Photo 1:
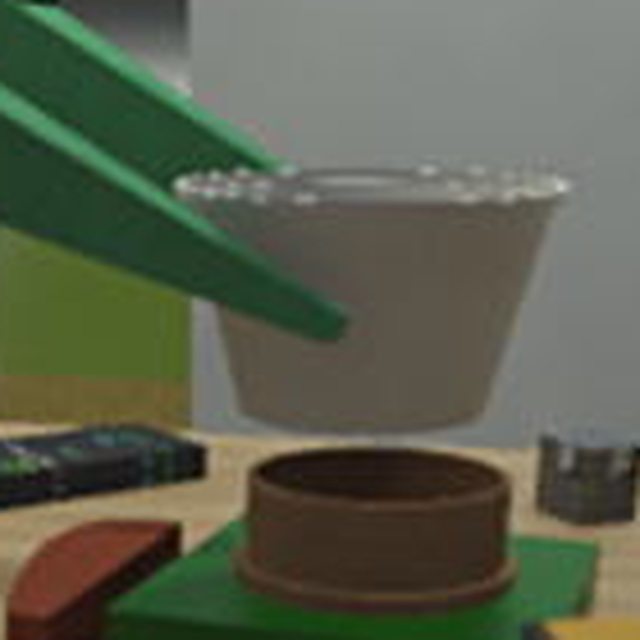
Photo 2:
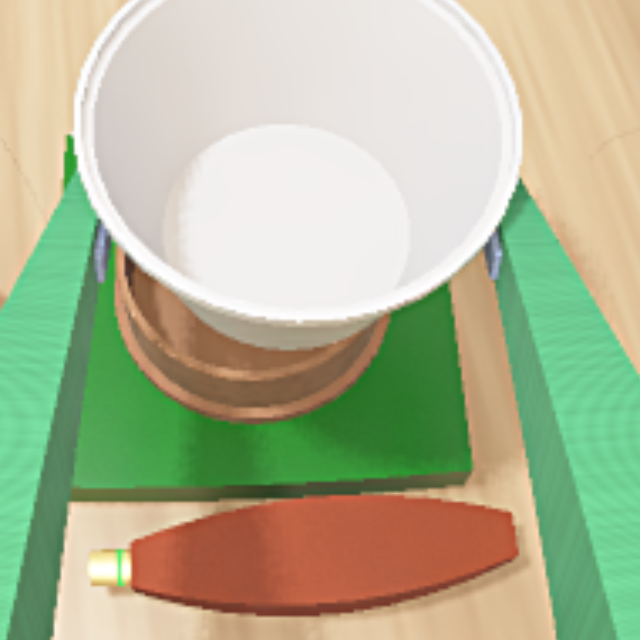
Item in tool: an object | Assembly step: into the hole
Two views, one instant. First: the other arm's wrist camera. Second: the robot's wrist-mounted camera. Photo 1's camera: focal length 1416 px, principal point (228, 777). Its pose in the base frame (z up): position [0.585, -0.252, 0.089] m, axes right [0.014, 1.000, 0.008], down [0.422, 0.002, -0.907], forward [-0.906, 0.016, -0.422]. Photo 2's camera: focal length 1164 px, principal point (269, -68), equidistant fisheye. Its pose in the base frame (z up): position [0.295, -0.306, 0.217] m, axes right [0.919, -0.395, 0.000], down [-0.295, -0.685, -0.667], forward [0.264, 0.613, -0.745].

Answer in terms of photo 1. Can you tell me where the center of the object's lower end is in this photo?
(360, 406)
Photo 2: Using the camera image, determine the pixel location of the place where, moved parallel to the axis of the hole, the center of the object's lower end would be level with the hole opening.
(285, 263)
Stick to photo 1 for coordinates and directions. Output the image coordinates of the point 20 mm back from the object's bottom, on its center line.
(365, 287)
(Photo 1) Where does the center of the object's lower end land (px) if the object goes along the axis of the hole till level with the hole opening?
(357, 478)
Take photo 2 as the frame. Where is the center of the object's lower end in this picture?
(286, 230)
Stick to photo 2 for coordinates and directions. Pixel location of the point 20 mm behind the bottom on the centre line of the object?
(293, 170)
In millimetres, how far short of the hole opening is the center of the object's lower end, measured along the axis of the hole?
12.6 mm
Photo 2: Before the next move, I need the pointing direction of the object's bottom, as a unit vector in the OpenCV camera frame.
[-0.04, 0.67, 0.74]
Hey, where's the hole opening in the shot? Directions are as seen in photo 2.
(252, 251)
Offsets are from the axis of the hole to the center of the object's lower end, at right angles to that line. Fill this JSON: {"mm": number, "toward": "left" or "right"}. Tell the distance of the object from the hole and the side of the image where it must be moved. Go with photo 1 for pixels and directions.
{"mm": 3.8, "toward": "right"}
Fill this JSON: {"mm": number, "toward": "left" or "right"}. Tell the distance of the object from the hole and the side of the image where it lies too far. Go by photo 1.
{"mm": 3.8, "toward": "left"}
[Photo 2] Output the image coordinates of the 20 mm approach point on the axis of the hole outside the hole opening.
(250, 198)
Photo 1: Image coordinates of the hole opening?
(379, 472)
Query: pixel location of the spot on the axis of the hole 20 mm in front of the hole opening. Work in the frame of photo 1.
(385, 359)
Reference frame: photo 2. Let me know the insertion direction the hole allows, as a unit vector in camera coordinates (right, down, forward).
[0.00, 0.67, 0.75]
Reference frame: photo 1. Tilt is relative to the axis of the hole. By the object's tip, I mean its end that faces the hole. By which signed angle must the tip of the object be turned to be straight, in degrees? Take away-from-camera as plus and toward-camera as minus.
-2°
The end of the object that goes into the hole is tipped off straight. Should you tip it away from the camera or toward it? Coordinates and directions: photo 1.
toward
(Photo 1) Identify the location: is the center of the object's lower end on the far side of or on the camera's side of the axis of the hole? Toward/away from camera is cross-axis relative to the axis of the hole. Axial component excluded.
camera's side
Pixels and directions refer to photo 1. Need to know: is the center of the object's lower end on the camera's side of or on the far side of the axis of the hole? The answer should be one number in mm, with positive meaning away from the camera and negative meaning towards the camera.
-5.1
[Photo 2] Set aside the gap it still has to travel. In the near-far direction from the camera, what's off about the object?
It's too near the camera.
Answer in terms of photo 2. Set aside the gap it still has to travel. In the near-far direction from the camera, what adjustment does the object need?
Move it farther from the camera.
